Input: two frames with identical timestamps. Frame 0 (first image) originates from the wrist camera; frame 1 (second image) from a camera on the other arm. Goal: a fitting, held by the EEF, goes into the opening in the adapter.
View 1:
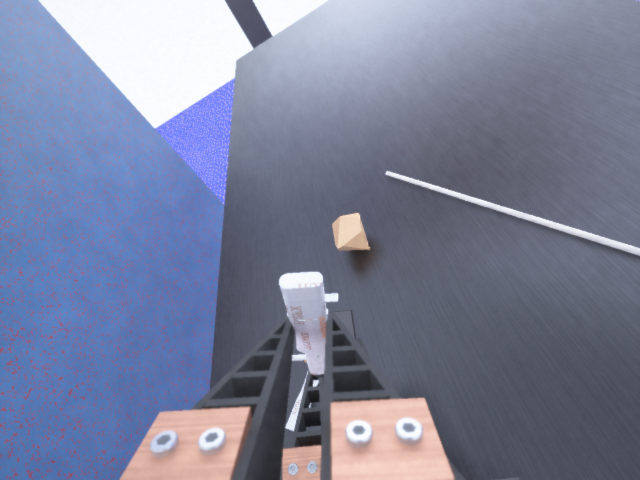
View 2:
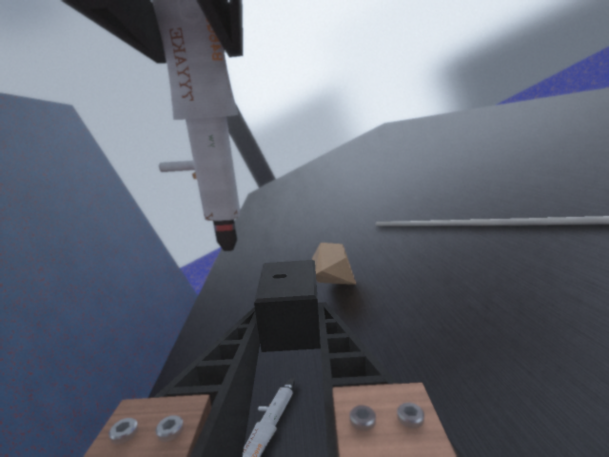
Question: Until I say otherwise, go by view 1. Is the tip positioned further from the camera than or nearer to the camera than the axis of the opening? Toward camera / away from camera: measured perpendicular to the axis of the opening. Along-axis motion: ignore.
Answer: Nearer
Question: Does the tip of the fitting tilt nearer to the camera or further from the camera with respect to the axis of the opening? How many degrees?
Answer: 0 degrees
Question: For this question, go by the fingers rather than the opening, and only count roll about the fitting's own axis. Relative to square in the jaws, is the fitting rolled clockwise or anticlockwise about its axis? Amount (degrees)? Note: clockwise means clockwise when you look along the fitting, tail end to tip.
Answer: Hard to tell from this view: somewhere between 9 degrees clockwise and 21 degrees anticlockwise. I'd look again from closer, or from another side.
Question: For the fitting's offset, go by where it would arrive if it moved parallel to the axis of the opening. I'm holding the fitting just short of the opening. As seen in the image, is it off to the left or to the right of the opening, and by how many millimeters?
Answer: To the left, 9 mm
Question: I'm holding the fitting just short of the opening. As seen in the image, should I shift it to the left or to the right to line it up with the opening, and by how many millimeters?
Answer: To the right, 9 mm
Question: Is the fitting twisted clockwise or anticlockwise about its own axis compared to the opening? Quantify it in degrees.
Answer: Hard to tell from this view: somewhere between 8 degrees clockwise and 22 degrees anticlockwise. A closer look or another angle would help.
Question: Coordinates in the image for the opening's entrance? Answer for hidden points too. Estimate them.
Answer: (331, 330)
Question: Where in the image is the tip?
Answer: (320, 376)
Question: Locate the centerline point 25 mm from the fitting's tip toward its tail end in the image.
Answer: (315, 350)
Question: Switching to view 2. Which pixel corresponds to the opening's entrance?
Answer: (279, 276)
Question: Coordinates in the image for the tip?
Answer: (228, 250)
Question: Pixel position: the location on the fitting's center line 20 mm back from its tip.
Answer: (213, 163)
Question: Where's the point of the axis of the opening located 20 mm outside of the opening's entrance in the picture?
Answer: (273, 223)
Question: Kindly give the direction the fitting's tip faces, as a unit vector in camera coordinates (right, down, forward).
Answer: [0.07, 0.93, 0.37]
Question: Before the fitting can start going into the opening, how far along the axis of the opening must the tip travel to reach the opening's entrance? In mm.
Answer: 28 mm
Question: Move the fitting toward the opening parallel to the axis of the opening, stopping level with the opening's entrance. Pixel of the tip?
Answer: (244, 345)
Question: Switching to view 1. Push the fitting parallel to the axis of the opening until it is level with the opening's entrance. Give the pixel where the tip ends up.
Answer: (324, 397)
